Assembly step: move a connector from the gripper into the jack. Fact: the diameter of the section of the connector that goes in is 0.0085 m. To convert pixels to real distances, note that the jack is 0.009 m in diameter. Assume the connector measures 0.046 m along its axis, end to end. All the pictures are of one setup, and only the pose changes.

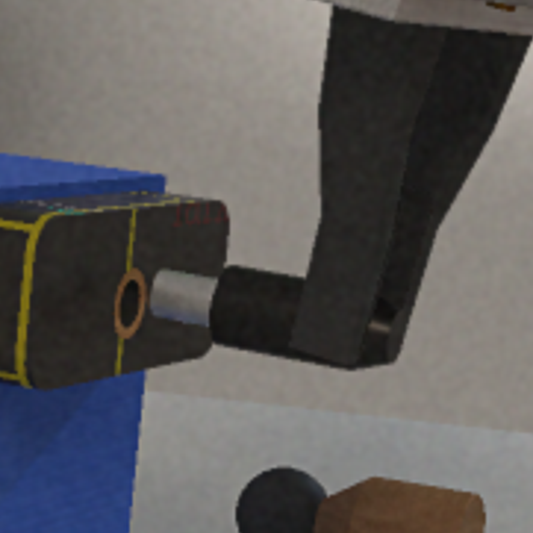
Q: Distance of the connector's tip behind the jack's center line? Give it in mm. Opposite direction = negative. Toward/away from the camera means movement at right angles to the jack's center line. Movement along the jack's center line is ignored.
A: -5.1
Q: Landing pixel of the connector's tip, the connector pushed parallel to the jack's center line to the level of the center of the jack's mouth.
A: (120, 286)
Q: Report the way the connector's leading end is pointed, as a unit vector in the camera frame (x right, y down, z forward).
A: [-0.89, -0.22, 0.40]

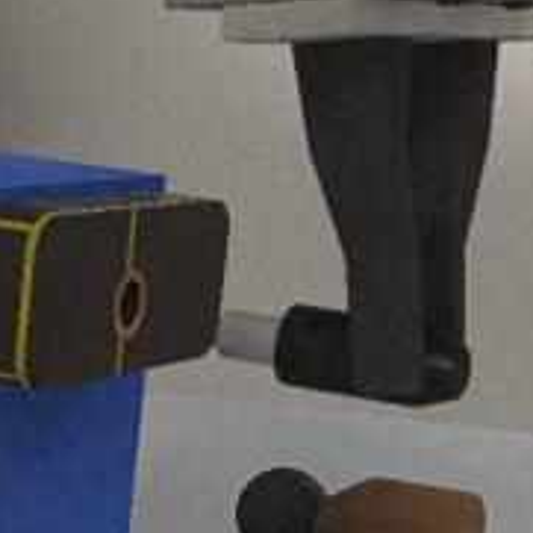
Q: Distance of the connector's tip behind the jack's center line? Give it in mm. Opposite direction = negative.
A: -0.9
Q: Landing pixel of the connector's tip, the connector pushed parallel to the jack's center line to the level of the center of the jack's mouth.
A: (125, 317)
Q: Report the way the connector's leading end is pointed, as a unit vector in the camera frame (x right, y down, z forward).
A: [-0.85, -0.20, 0.49]

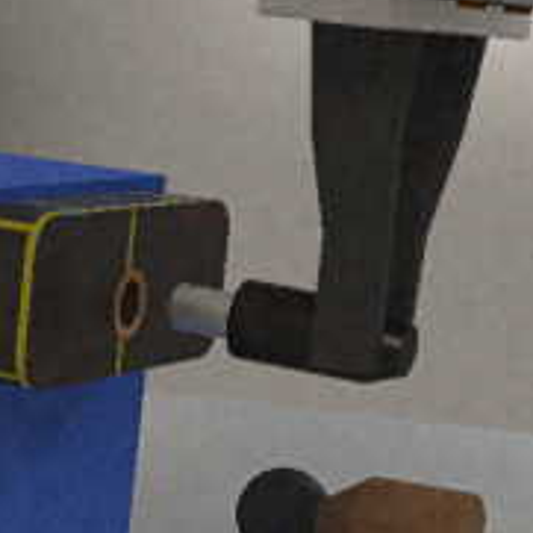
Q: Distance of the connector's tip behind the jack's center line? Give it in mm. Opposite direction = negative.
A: 6.8
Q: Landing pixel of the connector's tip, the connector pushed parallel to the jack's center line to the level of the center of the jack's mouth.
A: (145, 300)
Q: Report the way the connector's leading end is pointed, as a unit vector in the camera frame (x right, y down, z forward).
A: [-0.88, -0.23, 0.43]

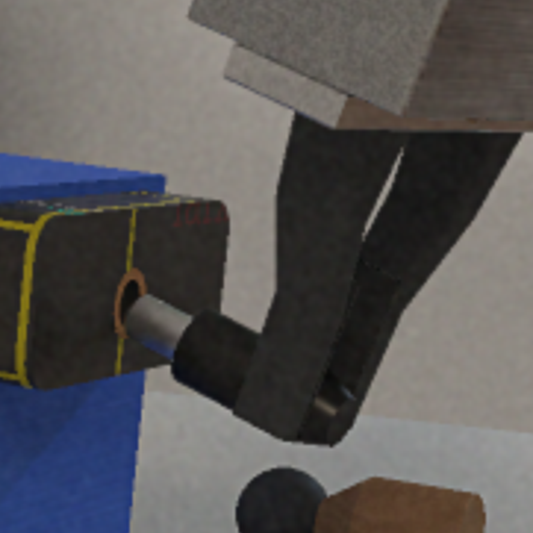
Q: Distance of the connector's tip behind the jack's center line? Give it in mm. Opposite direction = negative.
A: -0.2
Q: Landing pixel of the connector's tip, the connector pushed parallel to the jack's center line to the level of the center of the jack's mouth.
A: (127, 312)
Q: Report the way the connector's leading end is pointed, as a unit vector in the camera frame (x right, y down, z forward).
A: [-0.77, -0.47, 0.44]

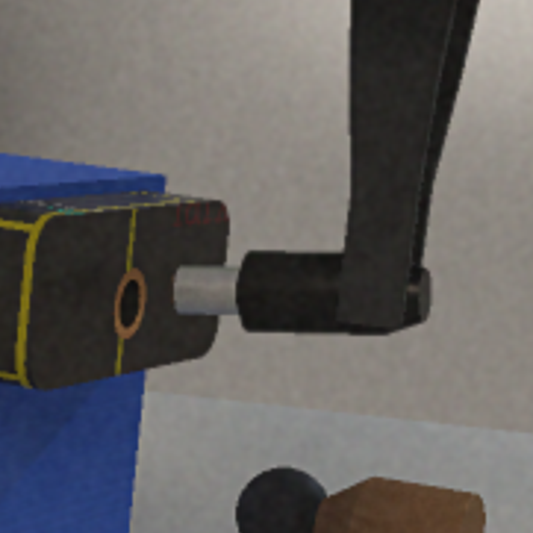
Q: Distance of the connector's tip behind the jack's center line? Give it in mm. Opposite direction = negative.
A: -0.4
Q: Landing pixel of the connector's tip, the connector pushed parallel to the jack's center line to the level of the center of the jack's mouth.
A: (132, 283)
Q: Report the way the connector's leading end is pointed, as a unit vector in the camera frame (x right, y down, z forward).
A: [-0.93, -0.07, 0.37]

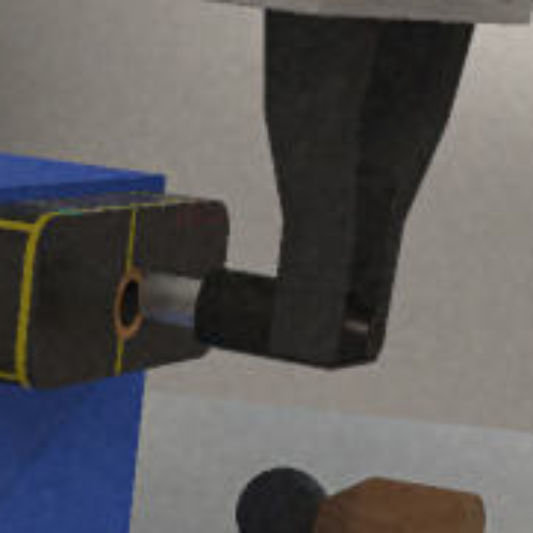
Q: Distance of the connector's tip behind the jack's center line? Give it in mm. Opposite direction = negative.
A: 3.0
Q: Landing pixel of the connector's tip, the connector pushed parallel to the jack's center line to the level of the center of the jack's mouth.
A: (138, 293)
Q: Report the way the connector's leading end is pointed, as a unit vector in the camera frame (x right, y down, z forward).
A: [-0.87, -0.22, 0.45]

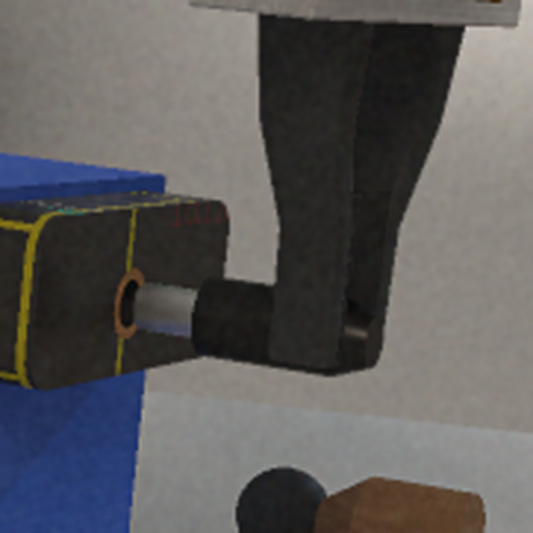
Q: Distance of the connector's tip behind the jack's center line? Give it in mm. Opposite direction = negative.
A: 0.0
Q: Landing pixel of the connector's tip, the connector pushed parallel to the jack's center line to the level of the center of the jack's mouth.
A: (129, 303)
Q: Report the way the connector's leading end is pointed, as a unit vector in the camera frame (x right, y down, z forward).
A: [-0.88, -0.19, 0.44]

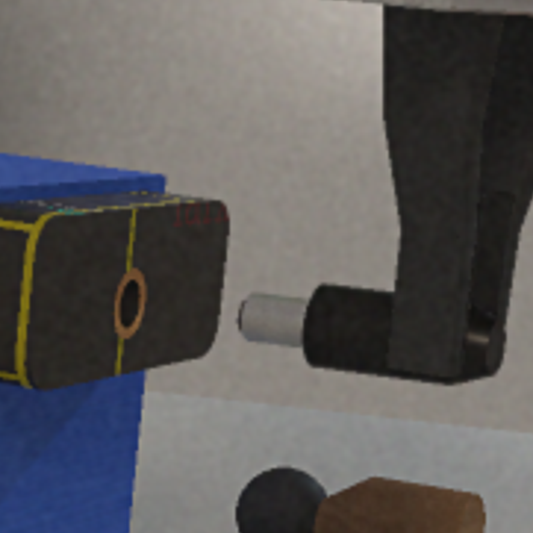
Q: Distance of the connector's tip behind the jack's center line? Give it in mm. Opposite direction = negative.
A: -10.4
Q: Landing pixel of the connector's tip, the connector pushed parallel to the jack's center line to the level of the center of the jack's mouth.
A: (106, 294)
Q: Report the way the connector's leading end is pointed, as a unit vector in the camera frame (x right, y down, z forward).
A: [-0.87, -0.17, 0.46]
